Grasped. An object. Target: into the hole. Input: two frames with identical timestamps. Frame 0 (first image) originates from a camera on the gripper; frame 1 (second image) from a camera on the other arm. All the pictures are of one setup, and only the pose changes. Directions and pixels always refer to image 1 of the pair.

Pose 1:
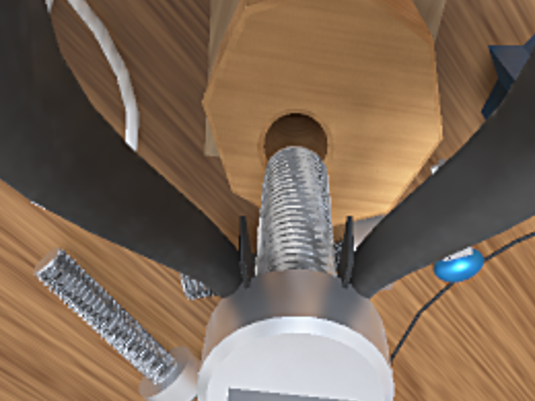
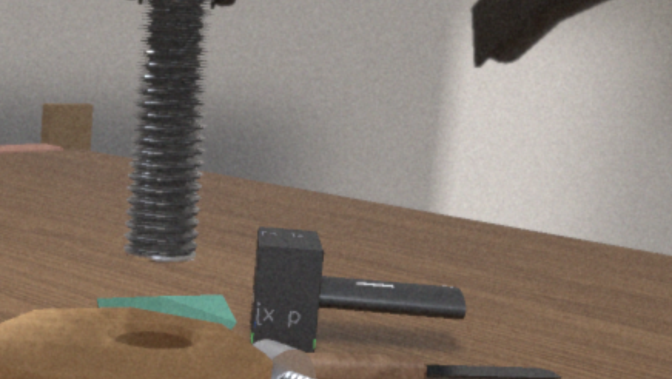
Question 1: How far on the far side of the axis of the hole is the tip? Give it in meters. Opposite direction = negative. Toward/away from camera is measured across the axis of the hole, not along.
0.000
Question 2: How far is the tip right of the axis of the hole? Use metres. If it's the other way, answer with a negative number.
0.000
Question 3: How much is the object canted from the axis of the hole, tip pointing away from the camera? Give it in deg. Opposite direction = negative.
0
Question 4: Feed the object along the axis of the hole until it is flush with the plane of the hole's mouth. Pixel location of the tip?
[295, 149]

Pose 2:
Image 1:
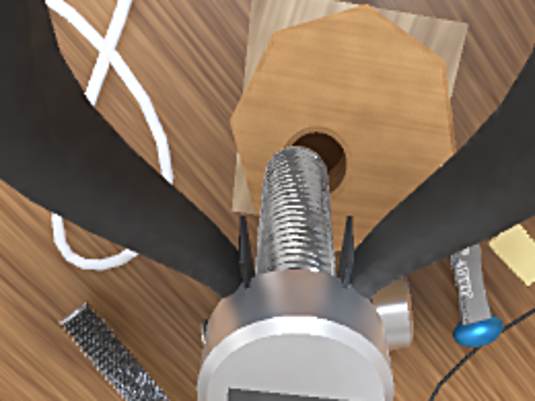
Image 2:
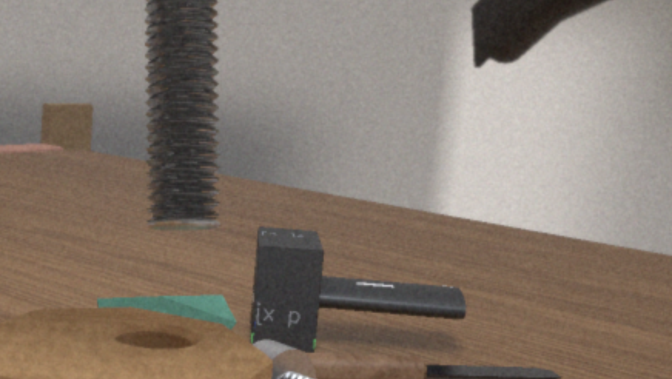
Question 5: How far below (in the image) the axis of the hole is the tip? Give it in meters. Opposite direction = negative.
-0.001
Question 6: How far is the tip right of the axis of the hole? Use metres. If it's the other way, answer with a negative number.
-0.006
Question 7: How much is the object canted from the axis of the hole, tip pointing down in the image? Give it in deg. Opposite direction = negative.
-15
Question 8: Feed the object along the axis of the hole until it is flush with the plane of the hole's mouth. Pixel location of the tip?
[299, 163]

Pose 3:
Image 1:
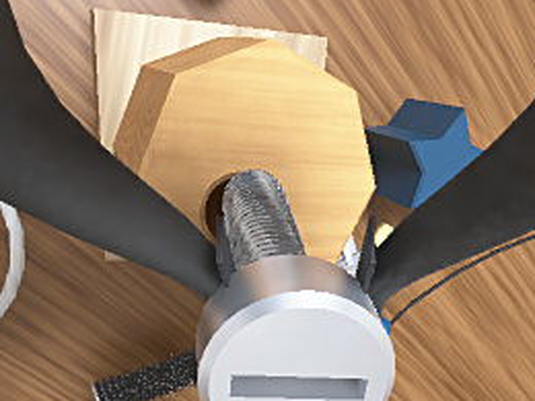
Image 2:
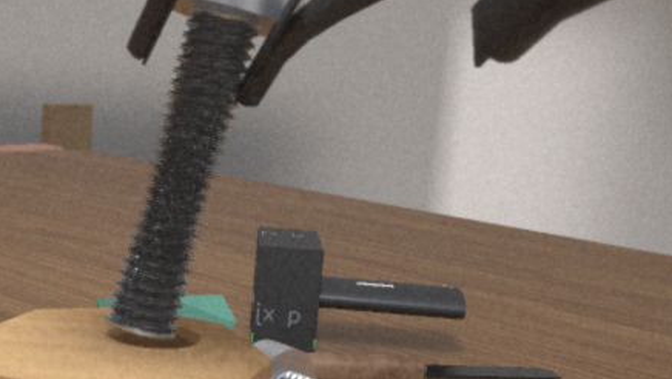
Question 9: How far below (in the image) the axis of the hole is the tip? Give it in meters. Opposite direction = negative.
-0.004
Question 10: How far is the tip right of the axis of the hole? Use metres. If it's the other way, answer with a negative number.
+0.004
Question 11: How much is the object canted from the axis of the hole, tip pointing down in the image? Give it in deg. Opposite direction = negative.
-7
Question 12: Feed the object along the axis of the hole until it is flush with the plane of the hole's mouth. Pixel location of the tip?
[251, 198]

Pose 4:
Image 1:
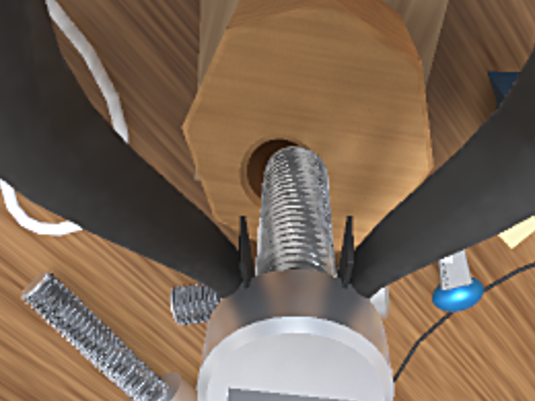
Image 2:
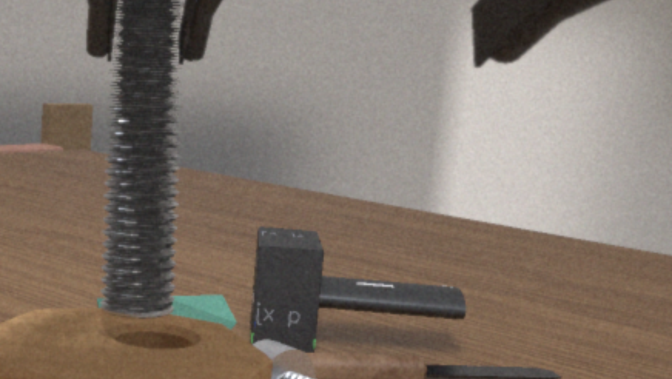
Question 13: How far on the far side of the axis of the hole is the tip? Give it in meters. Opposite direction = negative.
-0.003
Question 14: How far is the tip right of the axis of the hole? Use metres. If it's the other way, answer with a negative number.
+0.005
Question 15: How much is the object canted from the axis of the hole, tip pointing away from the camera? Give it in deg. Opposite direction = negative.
-1
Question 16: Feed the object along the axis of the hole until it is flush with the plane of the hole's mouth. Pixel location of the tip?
[296, 167]
